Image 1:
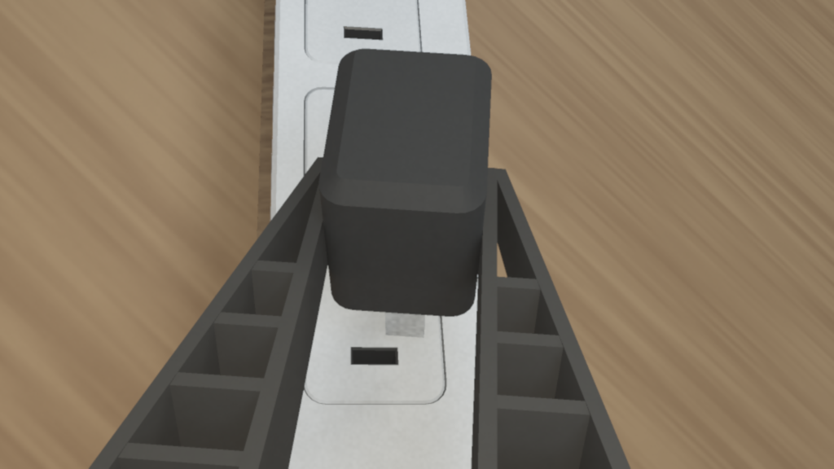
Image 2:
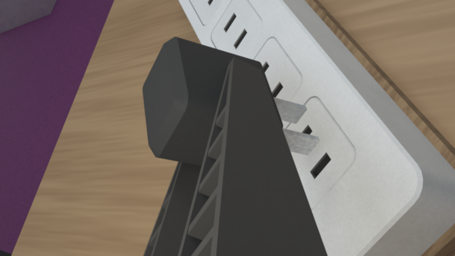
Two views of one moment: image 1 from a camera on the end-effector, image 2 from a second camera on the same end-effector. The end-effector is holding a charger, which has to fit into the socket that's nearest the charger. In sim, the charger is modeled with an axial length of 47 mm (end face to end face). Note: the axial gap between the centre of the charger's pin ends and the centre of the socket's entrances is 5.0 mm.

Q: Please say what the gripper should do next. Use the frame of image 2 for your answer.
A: Swing the charger's tail end 4° toward the top of the picture and 8° toward the viewer, pivoting on its tip. Turn it 8° anticlockwise, as seen from its tail end. Shift the charger 5.5 mm toward the bottom of the picture and 1.2 mm away from the viewer. Then guide it straight in.
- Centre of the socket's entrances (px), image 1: (373, 321)
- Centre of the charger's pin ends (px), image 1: (408, 300)
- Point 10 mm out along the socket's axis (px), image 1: (379, 295)
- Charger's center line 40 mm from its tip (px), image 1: (409, 147)
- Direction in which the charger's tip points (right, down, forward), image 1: [-0.01, 0.58, 0.81]
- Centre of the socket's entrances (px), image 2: (311, 151)
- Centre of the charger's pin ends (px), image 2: (307, 130)
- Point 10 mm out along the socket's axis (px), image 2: (286, 143)
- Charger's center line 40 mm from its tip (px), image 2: (181, 99)
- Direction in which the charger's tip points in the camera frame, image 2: [0.87, 0.20, 0.44]
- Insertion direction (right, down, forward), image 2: [0.79, 0.25, 0.56]
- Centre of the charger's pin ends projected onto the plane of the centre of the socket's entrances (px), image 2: (319, 134)
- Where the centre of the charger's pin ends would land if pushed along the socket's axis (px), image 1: (404, 313)
